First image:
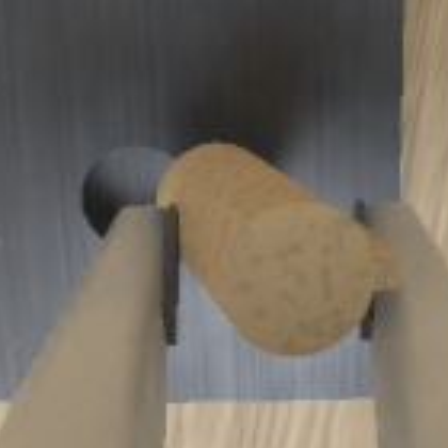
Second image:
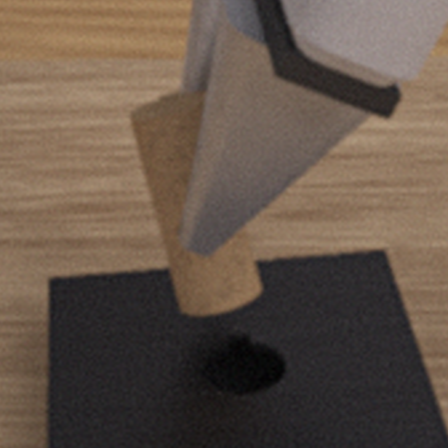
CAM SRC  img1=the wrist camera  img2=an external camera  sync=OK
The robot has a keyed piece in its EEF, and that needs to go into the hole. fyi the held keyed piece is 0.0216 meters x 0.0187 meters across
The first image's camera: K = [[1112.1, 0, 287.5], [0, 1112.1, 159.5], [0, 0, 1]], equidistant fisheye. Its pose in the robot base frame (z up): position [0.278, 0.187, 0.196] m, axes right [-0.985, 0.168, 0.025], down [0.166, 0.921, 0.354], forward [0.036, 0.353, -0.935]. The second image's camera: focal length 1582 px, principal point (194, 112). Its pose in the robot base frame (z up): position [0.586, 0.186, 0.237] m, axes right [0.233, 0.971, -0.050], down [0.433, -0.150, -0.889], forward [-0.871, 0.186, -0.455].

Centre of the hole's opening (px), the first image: (138, 200)

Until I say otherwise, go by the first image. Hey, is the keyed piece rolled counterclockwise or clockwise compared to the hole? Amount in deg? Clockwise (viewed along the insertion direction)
0.0°
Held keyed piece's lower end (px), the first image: (216, 202)
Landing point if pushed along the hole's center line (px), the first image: (218, 179)
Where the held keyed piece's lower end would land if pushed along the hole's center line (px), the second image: (222, 333)
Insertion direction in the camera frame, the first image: [-0.03, -0.35, 0.94]
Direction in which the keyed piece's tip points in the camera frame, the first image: [-0.27, -0.16, 0.95]
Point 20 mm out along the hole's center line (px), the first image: (124, 252)
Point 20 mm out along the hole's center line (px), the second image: (240, 290)
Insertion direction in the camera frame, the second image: [0.05, 0.89, 0.46]
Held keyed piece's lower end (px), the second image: (220, 297)

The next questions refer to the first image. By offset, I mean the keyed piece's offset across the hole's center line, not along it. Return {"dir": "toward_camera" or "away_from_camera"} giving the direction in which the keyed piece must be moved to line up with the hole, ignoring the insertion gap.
{"dir": "away_from_camera"}

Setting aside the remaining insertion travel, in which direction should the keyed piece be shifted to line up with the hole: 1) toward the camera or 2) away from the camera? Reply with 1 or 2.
2
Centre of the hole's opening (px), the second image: (243, 367)
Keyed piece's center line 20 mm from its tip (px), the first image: (247, 232)

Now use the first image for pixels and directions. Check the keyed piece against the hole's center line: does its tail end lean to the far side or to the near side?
Near side

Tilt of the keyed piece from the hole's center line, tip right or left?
Left

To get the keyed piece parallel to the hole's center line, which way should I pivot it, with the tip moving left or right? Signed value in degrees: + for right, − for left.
12.1
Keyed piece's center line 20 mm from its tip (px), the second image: (198, 213)
